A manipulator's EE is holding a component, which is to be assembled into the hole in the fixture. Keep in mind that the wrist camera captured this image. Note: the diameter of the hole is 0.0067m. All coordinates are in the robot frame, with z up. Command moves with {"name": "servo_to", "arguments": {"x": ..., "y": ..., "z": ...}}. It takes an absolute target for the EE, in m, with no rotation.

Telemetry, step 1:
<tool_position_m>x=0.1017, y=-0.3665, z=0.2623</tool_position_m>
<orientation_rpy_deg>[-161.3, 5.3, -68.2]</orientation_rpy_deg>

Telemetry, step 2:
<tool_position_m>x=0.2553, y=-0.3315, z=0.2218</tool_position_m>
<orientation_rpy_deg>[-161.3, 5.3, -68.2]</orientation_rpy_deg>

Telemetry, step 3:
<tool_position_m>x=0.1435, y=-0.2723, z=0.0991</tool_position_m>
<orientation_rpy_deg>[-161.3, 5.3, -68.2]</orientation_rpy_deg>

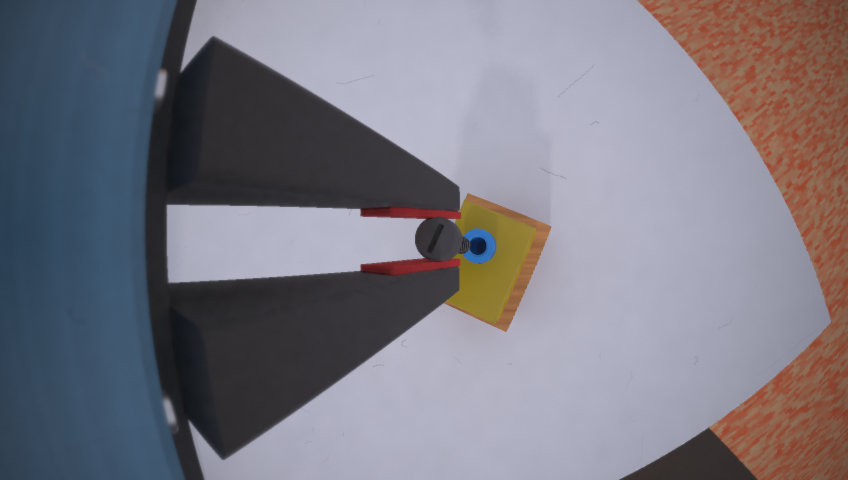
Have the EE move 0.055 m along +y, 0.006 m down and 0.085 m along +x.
{"name": "servo_to", "arguments": {"x": 0.2285, "y": -0.2173, "z": 0.0931}}
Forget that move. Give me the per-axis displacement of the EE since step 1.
x=0.0418, y=0.0942, z=-0.1632
